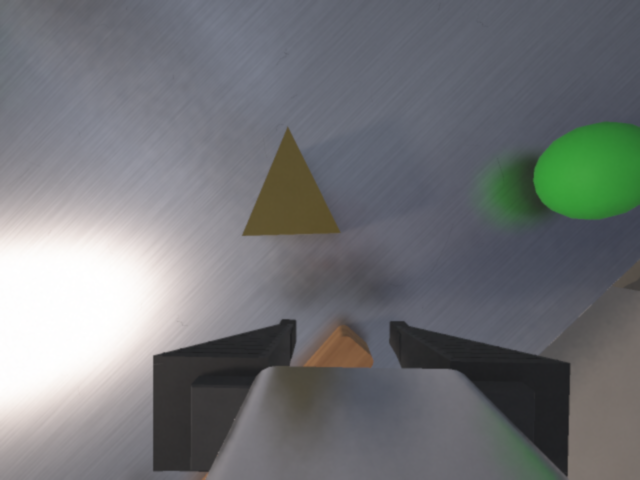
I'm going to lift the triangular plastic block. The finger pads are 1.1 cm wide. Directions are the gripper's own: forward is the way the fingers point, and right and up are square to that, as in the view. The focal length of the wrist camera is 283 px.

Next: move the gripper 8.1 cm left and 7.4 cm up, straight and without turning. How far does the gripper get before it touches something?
About 6.9 cm

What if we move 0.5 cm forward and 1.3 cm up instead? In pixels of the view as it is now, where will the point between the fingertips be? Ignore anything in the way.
(342, 307)

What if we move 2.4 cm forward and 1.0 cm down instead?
(340, 334)

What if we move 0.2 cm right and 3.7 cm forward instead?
(342, 313)

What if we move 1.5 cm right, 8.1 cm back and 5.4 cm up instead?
(422, 234)

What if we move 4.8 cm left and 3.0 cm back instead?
(240, 352)

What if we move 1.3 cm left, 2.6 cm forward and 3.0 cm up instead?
(320, 271)
